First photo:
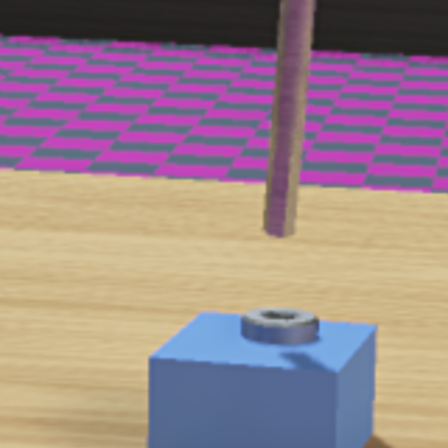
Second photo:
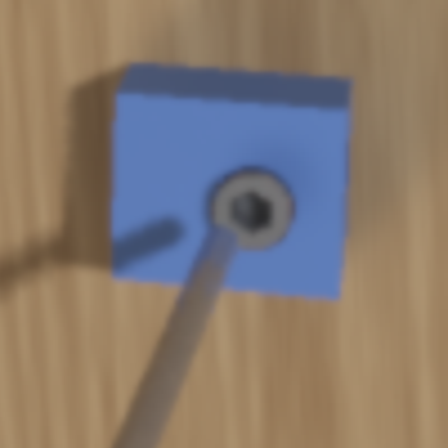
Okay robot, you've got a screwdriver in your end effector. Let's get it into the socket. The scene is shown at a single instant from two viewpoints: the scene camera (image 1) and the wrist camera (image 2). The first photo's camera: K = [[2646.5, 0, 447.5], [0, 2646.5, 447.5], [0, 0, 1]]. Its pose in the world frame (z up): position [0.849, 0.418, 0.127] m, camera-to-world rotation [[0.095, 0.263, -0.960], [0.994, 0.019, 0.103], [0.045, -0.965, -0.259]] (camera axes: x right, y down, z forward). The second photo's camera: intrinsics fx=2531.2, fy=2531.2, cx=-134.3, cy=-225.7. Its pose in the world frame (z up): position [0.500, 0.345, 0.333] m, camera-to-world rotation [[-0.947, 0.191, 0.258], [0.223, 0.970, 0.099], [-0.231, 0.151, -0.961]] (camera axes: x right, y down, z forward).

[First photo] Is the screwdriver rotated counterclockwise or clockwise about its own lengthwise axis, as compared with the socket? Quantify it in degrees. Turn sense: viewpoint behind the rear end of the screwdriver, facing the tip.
Can't tell exactly from this view: somewhere between 25.0° clockwise and 6.0° counterclockwise. I'd look again from closer, or from another side.

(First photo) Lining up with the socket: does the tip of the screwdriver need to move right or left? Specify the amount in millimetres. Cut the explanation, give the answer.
0 mm

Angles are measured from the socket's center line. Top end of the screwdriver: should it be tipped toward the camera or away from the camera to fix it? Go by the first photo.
away

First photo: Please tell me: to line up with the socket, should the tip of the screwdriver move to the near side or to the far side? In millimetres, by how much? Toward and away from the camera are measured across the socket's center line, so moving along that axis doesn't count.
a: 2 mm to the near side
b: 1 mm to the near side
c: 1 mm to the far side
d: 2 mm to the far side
d

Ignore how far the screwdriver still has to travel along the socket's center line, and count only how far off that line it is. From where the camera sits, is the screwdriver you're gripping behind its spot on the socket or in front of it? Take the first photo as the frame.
In front

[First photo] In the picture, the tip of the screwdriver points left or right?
left

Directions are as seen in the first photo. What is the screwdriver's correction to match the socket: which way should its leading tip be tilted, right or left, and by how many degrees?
Right, 3.1 degrees
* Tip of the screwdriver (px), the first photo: [278, 234]
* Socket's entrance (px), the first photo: [280, 315]
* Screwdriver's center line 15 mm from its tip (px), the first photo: [288, 108]
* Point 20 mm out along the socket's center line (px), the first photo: [285, 147]
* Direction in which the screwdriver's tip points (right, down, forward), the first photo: [-0.10, 0.94, 0.33]
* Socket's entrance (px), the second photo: [251, 212]
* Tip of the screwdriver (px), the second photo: [222, 240]
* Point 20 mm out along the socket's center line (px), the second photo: [235, 274]
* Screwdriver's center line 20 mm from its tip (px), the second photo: [189, 317]
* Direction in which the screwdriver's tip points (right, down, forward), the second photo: [0.29, -0.21, 0.93]
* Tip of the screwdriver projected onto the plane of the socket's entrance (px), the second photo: [231, 210]
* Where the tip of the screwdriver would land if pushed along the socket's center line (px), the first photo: [275, 319]

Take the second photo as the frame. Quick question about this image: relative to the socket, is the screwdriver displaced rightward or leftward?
It's displaced leftward.

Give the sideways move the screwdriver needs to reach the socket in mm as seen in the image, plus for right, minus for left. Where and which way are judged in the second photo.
+2 mm
